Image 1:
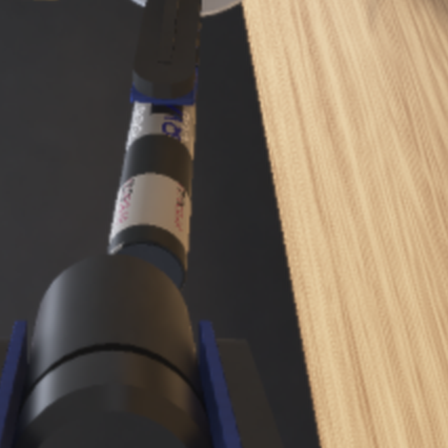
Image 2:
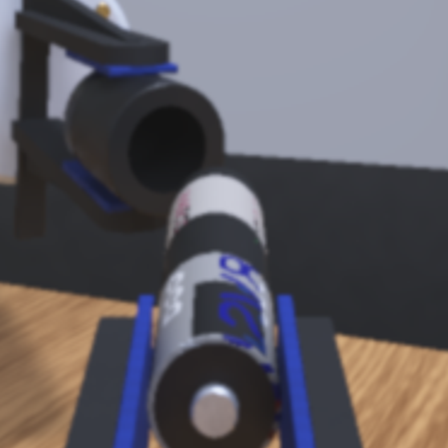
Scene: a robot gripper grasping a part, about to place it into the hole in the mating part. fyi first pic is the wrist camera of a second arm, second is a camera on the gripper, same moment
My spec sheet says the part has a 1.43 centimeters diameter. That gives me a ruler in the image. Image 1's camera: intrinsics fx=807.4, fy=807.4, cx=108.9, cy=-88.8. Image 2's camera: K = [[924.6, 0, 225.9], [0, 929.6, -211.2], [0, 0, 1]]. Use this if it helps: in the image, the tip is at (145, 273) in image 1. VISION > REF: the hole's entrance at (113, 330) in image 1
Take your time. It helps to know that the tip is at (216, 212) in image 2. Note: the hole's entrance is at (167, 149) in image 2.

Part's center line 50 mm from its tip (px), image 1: (164, 108)
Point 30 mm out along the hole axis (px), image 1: (113, 249)
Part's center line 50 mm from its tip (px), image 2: (214, 406)
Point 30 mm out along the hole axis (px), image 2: (231, 186)
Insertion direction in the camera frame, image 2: [-0.38, 0.16, 0.91]
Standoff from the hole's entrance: 21.7 mm
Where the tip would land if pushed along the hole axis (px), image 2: (171, 182)
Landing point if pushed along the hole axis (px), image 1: (151, 335)

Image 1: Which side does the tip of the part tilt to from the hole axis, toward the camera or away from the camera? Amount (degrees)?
Away, 21.5°

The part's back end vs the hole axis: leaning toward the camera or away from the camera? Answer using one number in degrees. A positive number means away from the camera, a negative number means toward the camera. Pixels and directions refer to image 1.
-21.5

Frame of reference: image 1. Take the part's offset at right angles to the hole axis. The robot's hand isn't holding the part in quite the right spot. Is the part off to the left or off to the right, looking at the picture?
It's off to the right.

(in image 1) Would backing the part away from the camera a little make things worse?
Yes

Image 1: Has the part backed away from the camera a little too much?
Yes

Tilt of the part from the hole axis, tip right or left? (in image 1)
Left

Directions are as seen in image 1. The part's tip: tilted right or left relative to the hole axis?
Left
